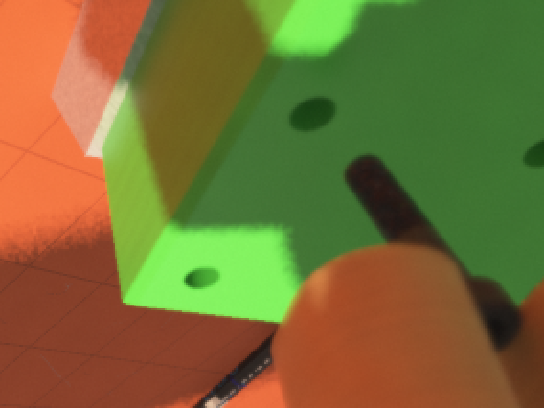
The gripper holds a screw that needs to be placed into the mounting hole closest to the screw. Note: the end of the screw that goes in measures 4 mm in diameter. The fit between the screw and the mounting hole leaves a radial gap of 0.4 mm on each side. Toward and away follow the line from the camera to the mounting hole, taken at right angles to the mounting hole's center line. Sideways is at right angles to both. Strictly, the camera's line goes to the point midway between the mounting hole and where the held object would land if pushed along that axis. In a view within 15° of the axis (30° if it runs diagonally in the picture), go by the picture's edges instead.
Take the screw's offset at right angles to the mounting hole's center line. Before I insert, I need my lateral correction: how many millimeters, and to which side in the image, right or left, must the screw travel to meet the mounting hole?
2.6 mm, left
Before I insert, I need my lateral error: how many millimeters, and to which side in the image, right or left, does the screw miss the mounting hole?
2.6 mm, right
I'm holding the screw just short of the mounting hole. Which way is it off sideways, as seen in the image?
Right.
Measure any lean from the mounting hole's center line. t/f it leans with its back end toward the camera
true
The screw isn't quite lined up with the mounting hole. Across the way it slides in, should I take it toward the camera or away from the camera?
toward
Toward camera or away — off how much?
2.0 mm away from the camera.
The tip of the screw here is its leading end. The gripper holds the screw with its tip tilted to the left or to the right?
The tip is tilted to the left.
